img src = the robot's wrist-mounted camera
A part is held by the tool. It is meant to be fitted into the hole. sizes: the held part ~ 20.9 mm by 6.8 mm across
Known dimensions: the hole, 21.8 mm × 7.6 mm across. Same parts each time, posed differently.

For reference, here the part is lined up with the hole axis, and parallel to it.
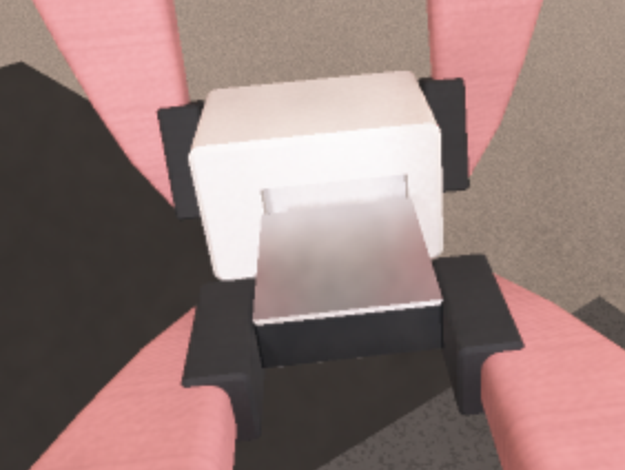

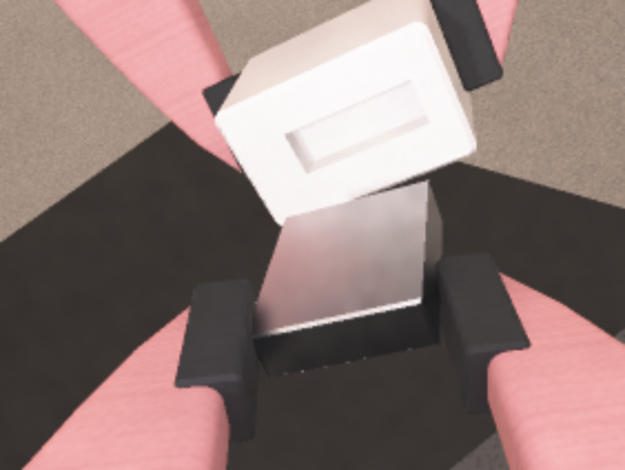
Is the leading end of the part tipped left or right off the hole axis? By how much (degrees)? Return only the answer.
right, 1°

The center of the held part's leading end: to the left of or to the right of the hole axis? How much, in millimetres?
right, 3 mm
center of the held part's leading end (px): [363, 218]
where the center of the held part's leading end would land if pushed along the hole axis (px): [371, 163]
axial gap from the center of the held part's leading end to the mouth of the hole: 17 mm

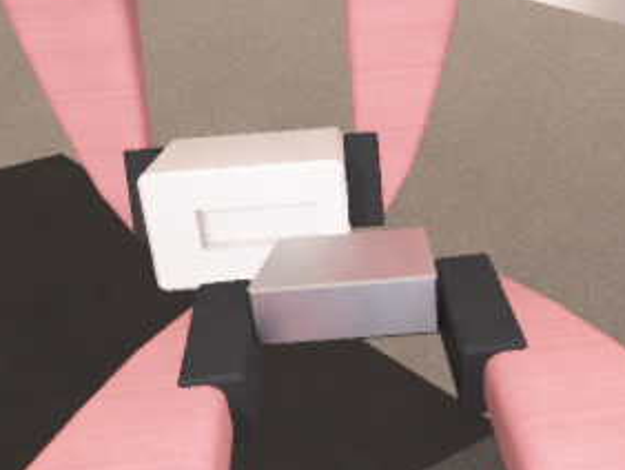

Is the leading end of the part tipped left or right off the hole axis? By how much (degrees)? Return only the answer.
right, 4°

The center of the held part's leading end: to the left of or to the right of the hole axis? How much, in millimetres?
right, 16 mm
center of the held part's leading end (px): [353, 255]
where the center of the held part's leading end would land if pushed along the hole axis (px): [350, 198]
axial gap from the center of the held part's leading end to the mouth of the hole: 27 mm

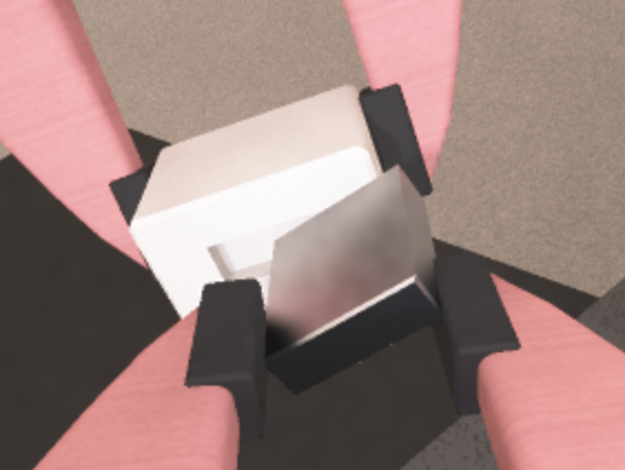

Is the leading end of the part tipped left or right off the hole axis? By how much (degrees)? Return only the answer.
right, 2°

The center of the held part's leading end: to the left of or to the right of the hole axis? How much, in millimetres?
right, 9 mm
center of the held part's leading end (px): [348, 219]
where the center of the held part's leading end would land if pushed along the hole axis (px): [347, 211]
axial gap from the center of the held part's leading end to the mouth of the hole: 2 mm

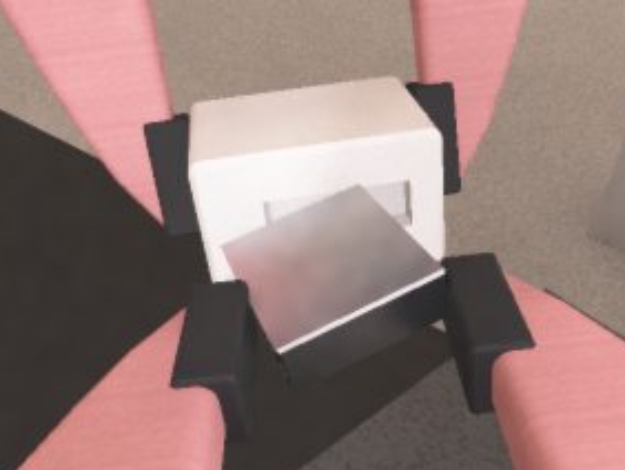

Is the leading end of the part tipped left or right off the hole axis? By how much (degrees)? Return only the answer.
left, 12°

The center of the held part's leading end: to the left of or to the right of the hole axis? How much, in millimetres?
left, 7 mm
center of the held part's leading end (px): [297, 232]
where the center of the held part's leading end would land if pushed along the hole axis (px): [293, 216]
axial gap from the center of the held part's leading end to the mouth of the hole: 5 mm

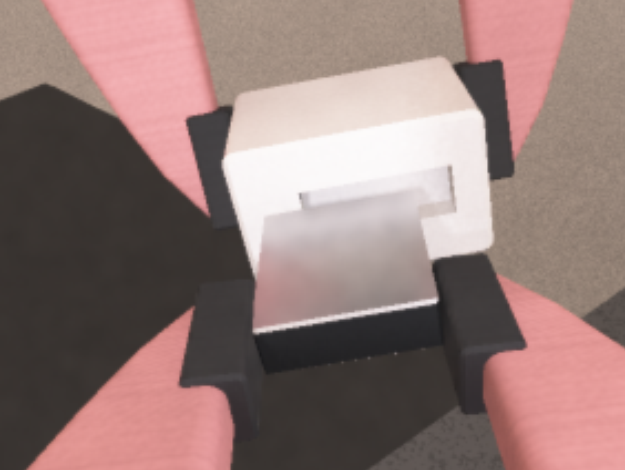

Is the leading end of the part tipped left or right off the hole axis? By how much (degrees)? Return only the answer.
right, 2°

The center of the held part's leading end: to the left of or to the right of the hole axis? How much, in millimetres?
left, 5 mm
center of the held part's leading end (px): [342, 222]
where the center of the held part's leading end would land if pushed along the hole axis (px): [342, 216]
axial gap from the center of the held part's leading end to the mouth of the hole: 2 mm

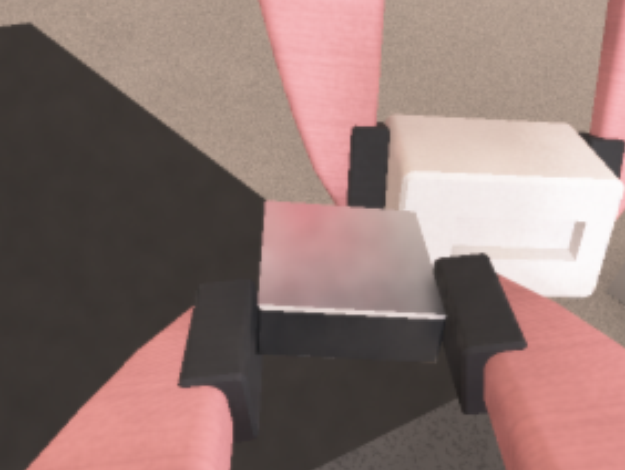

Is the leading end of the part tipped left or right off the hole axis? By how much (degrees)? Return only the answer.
0°

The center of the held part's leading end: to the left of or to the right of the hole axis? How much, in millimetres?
left, 25 mm
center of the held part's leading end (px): [338, 226]
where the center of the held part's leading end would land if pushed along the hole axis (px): [335, 191]
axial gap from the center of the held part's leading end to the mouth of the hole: 11 mm
